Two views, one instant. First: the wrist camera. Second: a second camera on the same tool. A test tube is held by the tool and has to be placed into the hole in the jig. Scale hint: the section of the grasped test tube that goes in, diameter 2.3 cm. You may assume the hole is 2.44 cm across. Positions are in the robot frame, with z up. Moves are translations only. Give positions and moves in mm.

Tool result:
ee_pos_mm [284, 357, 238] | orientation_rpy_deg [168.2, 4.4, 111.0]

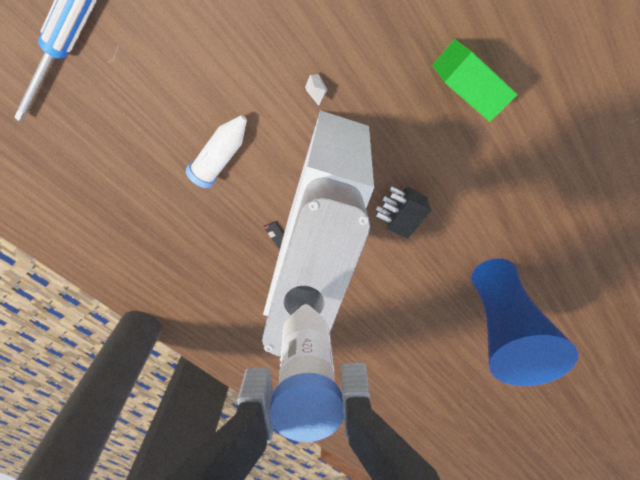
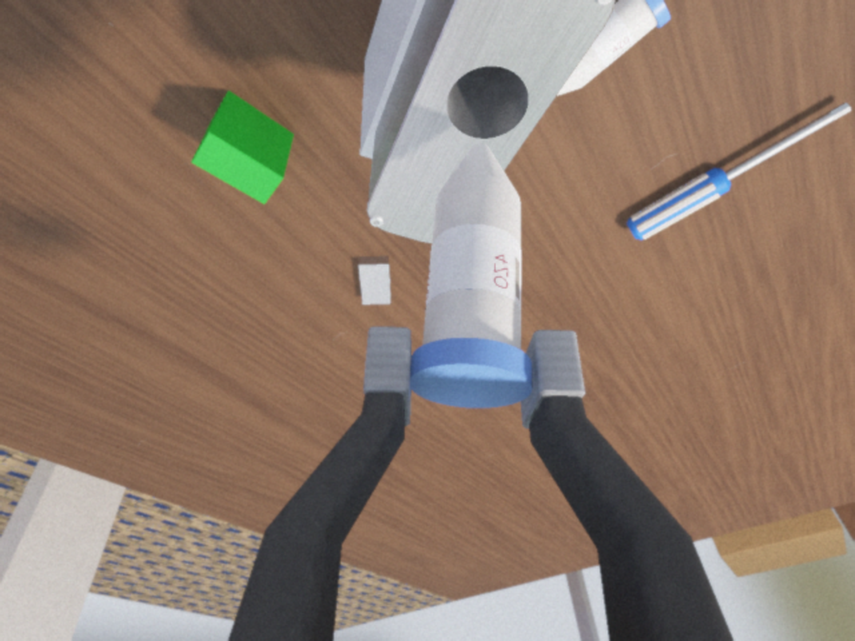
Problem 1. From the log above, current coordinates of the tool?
[284, 357, 238]
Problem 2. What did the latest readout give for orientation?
[168.2, 4.4, 111.0]
